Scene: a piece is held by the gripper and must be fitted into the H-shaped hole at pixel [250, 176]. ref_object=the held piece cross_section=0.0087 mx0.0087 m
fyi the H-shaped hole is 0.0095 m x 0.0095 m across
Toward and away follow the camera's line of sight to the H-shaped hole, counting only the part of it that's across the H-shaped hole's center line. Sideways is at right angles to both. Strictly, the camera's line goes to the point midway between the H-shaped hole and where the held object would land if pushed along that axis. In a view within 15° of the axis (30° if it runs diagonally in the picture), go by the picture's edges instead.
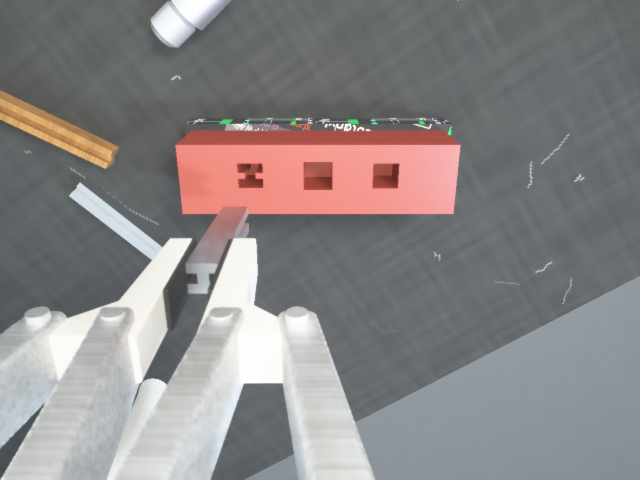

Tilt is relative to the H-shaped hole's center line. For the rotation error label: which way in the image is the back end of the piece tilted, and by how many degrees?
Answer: Left, 2.1°
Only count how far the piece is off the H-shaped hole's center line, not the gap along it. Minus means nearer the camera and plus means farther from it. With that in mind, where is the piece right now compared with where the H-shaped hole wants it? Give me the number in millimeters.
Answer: +9.1 mm
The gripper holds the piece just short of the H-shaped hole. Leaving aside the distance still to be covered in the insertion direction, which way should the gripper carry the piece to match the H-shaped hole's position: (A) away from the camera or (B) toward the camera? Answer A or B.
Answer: B
